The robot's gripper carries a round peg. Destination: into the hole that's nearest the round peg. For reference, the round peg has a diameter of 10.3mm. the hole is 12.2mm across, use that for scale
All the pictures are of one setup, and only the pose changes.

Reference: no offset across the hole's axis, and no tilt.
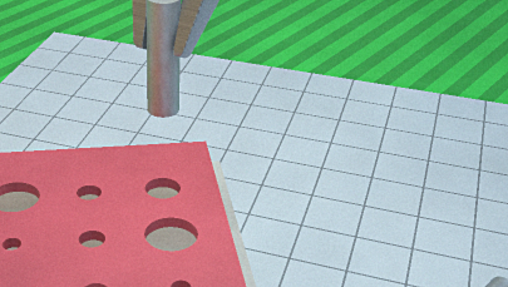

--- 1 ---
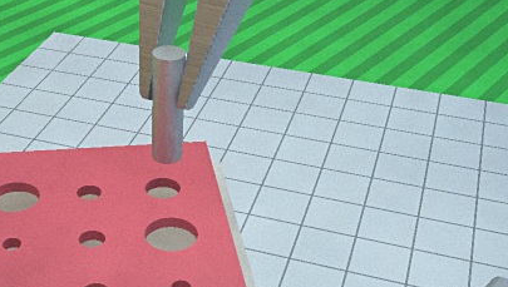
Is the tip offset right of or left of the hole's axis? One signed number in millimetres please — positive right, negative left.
1
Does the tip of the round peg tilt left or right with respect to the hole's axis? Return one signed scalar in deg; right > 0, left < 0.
-1
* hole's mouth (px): (162, 188)
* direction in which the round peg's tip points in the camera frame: [0.00, 0.81, 0.58]
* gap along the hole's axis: 12 mm
